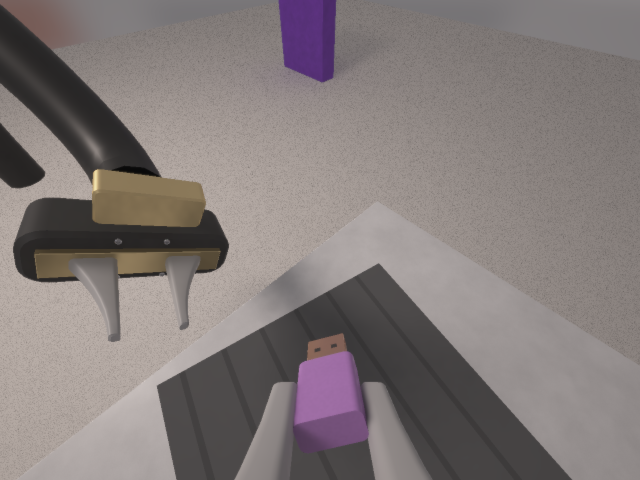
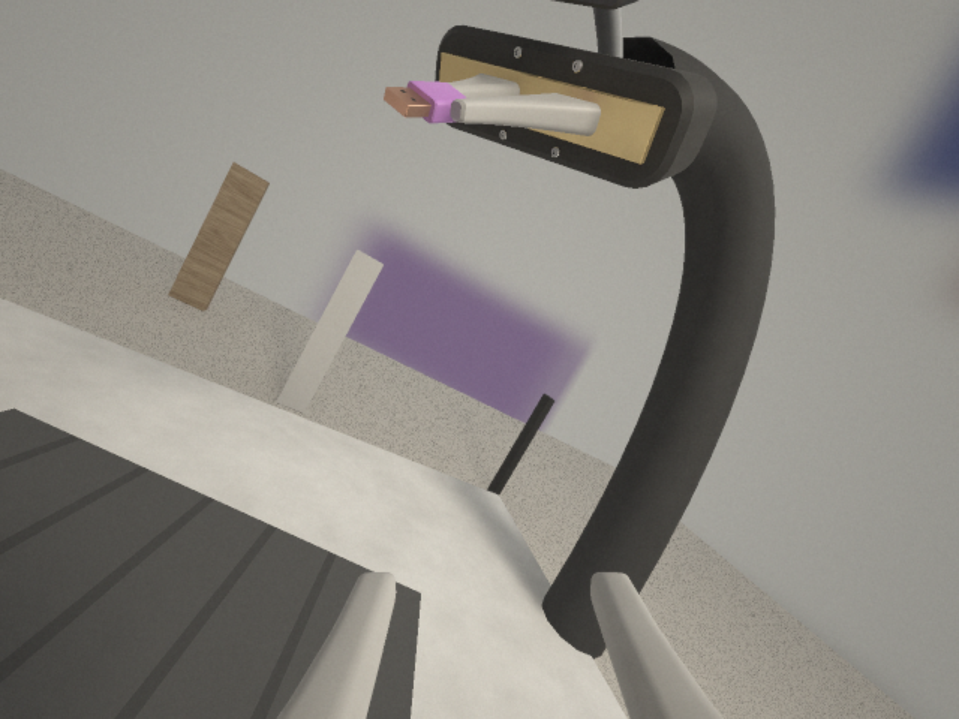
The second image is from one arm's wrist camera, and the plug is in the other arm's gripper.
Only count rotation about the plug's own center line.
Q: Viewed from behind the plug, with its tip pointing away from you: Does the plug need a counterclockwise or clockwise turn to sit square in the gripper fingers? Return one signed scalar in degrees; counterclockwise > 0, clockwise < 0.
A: -16
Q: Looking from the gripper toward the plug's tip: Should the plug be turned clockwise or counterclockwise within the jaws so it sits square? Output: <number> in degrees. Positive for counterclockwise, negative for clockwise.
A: -16
